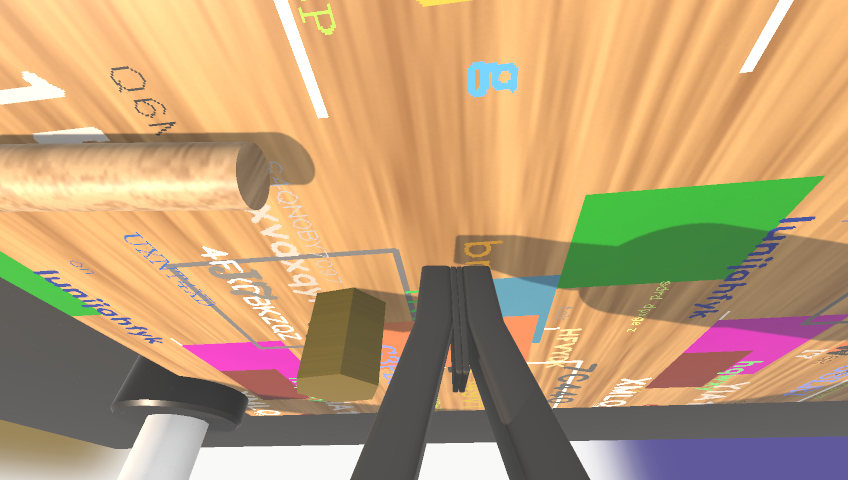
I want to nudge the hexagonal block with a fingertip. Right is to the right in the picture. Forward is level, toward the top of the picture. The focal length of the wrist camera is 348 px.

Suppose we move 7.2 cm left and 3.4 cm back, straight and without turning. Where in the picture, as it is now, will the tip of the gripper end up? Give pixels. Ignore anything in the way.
(284, 322)

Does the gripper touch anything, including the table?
Yes.

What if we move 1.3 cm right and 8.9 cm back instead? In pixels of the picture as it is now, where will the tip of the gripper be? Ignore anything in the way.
(467, 371)

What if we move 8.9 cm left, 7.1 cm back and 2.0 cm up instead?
(261, 397)

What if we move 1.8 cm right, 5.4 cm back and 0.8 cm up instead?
(485, 359)

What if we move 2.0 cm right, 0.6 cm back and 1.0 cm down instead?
(503, 268)

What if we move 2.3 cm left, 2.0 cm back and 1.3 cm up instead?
(393, 337)

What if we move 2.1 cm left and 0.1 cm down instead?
(397, 278)
